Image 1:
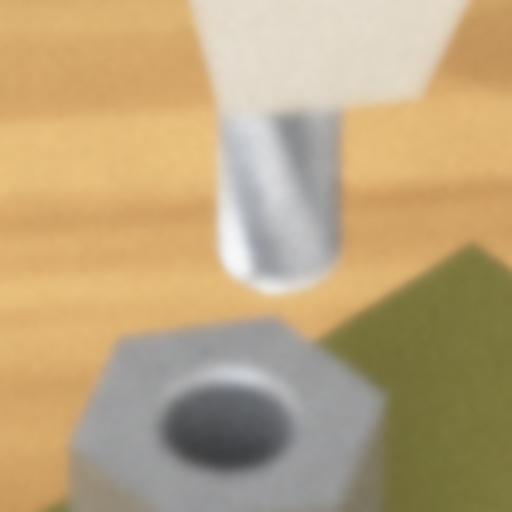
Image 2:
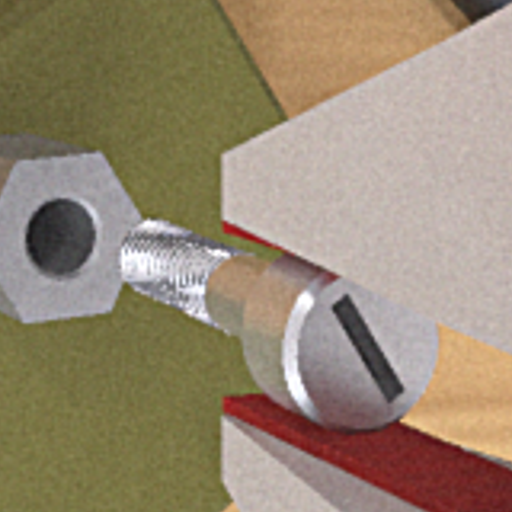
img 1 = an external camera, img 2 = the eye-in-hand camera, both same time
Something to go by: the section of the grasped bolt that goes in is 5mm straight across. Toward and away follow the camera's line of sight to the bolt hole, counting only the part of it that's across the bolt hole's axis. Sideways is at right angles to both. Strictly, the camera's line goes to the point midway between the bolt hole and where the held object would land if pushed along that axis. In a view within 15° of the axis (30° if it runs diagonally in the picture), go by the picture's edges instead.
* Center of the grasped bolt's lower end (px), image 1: (281, 252)
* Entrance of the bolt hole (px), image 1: (227, 419)
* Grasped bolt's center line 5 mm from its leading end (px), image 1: (280, 161)
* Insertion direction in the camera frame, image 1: [-0.01, 0.72, 0.69]
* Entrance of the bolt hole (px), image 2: (63, 237)
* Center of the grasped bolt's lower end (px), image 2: (149, 254)
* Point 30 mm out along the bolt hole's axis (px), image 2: (302, 327)
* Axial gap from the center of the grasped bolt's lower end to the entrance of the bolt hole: 8.8 mm
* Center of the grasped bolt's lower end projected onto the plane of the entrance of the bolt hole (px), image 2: (90, 233)
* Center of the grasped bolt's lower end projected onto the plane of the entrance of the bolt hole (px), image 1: (278, 411)
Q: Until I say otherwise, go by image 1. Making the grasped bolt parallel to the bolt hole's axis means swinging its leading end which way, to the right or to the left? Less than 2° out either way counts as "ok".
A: ok
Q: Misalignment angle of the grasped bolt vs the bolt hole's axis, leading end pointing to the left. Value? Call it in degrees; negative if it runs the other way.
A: -1.1
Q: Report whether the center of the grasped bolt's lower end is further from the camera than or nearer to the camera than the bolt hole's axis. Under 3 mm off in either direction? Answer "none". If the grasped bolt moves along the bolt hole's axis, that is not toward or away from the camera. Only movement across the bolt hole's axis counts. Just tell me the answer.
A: none
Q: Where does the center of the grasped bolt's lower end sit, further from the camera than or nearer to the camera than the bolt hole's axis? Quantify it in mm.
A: Further, 0.5 mm
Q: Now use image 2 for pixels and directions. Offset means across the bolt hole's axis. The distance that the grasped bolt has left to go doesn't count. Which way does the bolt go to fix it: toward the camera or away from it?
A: Toward the camera, 1.9 mm.
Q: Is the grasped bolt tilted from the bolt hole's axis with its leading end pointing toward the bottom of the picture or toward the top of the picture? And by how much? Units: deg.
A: Up, 1.7°
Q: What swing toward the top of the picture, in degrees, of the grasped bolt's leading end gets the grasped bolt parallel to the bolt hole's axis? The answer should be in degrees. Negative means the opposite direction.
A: -1.7
